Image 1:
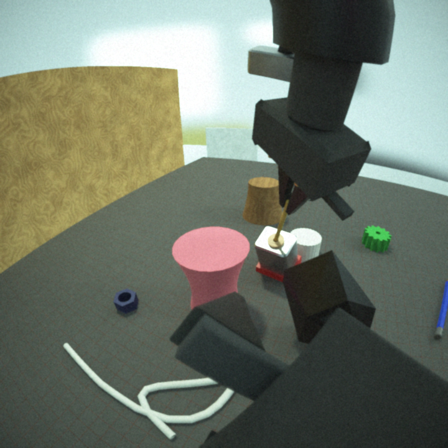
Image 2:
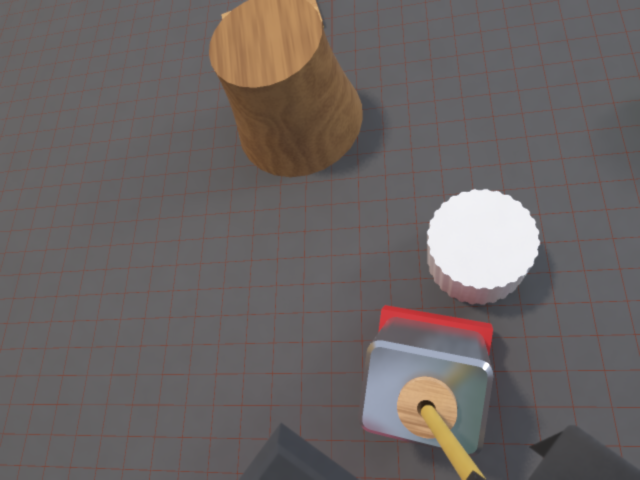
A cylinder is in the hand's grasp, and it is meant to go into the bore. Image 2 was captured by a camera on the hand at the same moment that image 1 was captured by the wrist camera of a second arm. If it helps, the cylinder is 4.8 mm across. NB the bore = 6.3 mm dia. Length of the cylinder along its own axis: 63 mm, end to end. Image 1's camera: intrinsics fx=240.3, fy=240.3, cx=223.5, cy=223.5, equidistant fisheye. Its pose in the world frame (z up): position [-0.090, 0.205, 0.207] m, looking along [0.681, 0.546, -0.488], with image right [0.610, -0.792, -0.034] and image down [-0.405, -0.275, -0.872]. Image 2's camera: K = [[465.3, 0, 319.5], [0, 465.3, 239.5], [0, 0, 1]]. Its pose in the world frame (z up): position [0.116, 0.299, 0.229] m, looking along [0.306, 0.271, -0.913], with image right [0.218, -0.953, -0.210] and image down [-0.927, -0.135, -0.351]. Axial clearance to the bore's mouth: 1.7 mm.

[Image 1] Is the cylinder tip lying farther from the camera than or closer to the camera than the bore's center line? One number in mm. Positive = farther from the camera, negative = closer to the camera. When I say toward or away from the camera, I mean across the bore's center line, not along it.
-0.6

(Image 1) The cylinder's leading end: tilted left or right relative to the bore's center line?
left

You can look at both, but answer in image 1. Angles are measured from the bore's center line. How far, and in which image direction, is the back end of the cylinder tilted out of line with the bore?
16.1° to the right

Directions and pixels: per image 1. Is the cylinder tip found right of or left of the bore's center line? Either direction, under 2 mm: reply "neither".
neither

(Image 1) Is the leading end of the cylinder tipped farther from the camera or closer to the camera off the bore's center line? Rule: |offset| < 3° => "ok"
farther

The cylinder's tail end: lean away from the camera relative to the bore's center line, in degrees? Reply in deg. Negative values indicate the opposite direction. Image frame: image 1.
-6.4
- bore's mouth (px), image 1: (275, 239)
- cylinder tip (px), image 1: (276, 239)
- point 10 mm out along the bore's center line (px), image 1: (274, 234)
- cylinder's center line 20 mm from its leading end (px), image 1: (279, 228)
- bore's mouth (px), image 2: (426, 409)
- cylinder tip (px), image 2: (428, 412)
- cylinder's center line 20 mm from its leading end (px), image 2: (445, 438)
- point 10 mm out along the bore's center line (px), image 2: (424, 421)
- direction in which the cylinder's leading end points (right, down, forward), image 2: [-0.02, 0.00, 1.00]
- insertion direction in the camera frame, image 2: [0.28, -0.03, 0.96]
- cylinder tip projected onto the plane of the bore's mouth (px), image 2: (428, 410)
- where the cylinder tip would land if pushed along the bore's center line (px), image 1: (276, 240)
